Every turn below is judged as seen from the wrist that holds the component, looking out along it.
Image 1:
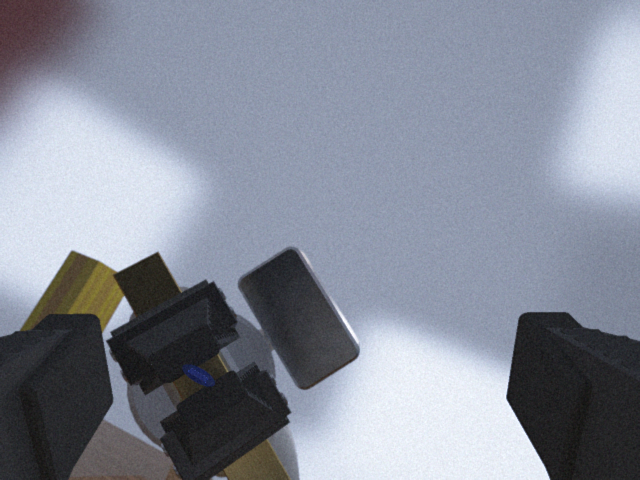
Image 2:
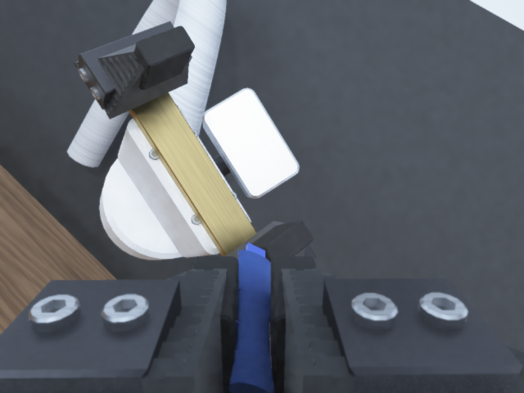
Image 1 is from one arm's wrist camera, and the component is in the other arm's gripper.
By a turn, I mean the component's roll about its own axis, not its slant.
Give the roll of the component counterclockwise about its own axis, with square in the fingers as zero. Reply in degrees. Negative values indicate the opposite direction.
-28
